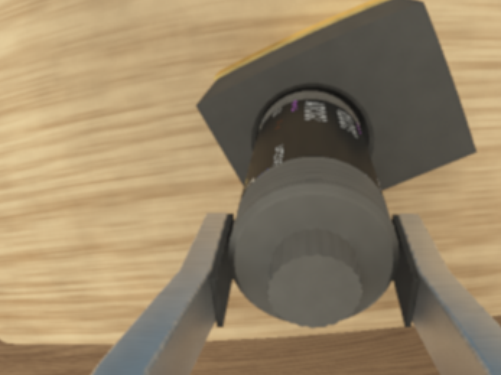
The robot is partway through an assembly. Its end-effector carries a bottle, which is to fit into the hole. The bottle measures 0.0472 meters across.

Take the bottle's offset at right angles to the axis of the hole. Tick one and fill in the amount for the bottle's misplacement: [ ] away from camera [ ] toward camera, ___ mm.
Toward camera, 2.4 mm

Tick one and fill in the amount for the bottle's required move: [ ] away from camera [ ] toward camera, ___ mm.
Away from camera, 2.4 mm

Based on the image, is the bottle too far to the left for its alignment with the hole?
Yes
